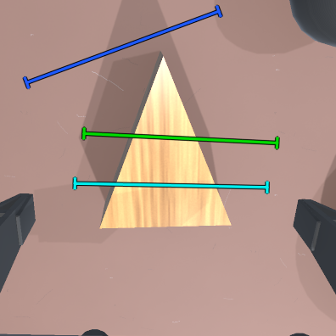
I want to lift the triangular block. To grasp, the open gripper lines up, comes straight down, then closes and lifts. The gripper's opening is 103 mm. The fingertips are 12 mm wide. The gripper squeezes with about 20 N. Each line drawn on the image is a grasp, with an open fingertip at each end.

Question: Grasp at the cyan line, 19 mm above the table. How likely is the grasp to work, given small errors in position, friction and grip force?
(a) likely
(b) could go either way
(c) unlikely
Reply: a
